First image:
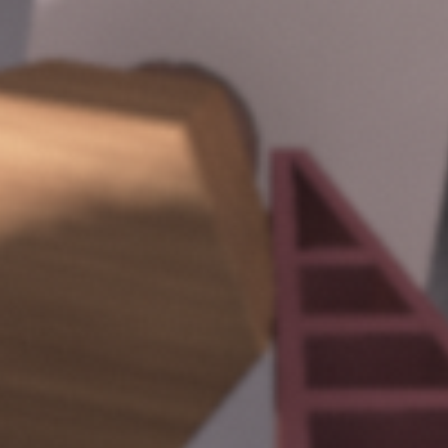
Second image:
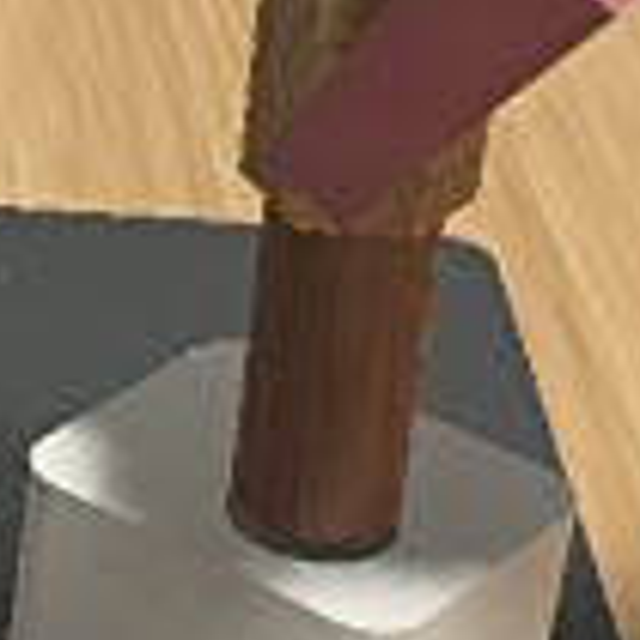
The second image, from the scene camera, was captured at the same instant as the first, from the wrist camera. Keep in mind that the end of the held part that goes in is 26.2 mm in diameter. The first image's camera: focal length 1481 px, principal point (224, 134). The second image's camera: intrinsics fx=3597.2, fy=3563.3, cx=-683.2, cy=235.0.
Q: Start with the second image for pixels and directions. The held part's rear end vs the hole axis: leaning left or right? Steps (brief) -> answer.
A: Leading end at (314, 504)
50 mm back along its center line: (350, 232)
If it were straight, that would be at (361, 228)
The difference has a component of 10.1 px left
At about 6.93 px/mm, that's 10.1 / 6.93 = 1.5 mm
Its rear end leans asin(1.5 / 50) = 2° that way, so its leading end points right
Answer: Left
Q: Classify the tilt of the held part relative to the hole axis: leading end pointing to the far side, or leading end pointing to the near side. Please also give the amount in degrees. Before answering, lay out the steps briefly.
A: Leading end at (314, 504)
50 mm back along its center line: (350, 232)
If it were straight, that would be at (361, 228)
The difference has a component of 5.7 px to the near side
At about 3.07 px/mm, that's 5.7 / 3.07 = 1.9 mm
Its rear end leans asin(1.9 / 50) = 2° that way, so its leading end points to the far side
Answer: Far side, 2°
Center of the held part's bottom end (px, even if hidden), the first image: (166, 154)
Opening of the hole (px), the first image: (167, 152)
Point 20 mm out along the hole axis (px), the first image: (159, 170)
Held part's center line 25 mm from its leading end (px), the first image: (147, 175)
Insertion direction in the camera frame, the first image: [0.01, -0.11, 0.99]
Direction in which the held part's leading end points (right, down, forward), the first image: [0.05, -0.09, 0.99]
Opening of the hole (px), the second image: (311, 516)
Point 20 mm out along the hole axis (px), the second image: (330, 409)
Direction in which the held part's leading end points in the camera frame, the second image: [0.03, 0.86, 0.51]
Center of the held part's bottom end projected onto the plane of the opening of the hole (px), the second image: (311, 516)
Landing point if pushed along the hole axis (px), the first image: (167, 152)
